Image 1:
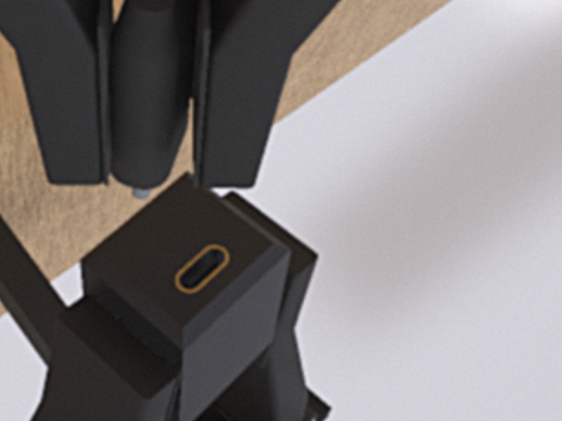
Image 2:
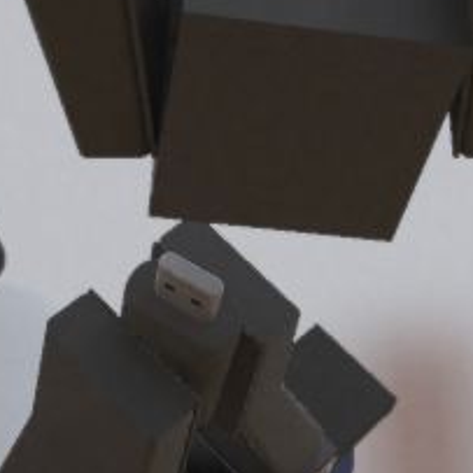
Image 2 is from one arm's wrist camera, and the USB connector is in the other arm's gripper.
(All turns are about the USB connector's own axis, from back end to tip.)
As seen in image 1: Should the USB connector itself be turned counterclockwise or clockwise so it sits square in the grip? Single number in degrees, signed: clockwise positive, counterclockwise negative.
-17
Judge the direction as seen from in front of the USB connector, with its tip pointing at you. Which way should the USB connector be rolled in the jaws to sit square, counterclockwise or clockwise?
Clockwise
